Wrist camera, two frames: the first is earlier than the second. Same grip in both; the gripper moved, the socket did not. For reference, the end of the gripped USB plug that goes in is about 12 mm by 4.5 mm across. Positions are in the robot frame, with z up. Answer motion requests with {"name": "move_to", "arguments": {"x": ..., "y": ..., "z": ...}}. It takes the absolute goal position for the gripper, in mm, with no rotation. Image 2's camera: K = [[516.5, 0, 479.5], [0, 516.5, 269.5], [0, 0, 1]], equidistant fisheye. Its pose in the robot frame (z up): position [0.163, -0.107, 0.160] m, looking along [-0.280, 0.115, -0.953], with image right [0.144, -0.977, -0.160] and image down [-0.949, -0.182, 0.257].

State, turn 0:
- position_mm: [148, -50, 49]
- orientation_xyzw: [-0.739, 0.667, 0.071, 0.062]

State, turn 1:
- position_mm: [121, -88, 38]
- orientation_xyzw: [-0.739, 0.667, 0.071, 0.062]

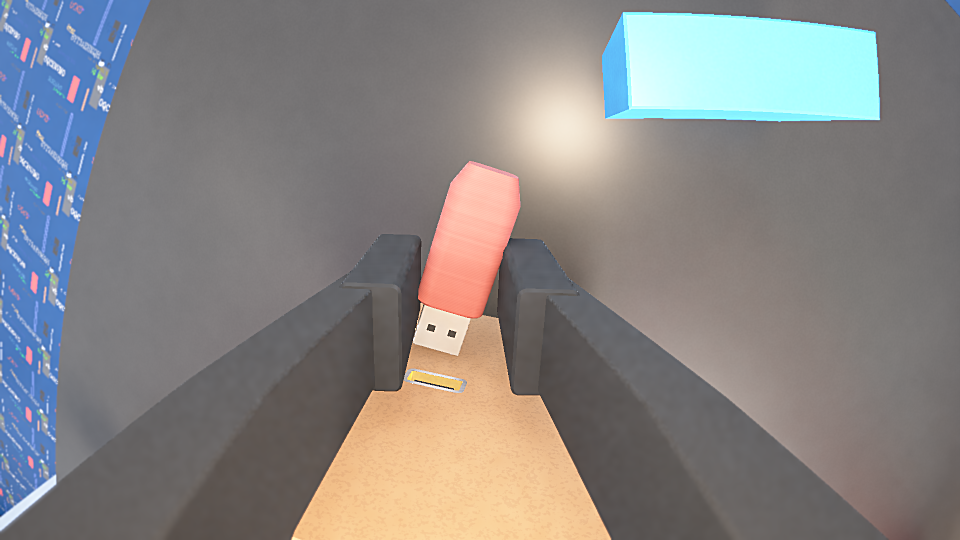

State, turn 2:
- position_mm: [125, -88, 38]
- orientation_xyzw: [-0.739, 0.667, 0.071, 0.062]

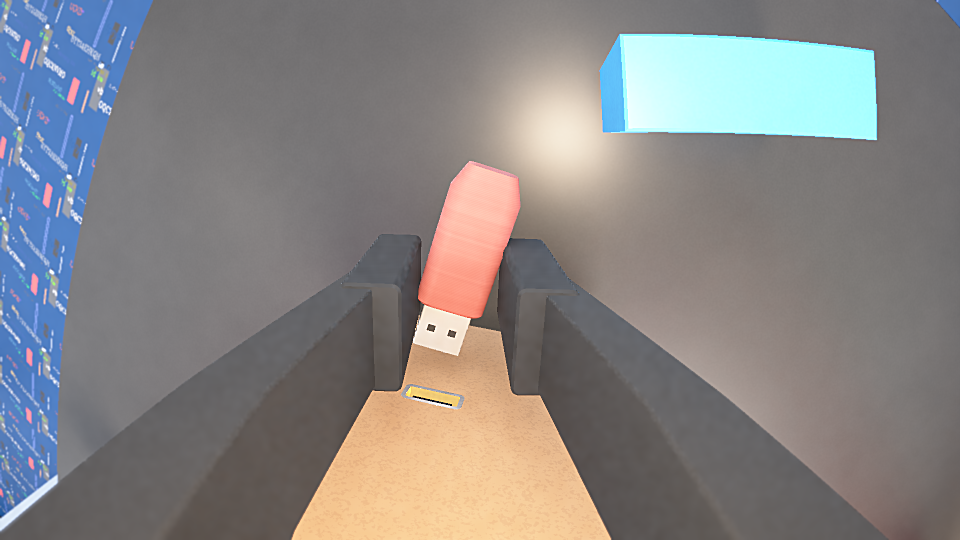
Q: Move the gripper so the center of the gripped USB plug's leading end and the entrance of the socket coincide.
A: {"name": "move_to", "arguments": {"x": 118, "y": -91, "z": 50}}

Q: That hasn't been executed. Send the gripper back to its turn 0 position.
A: {"name": "move_to", "arguments": {"x": 148, "y": -50, "z": 49}}

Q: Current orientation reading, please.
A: [-0.739, 0.667, 0.071, 0.062]
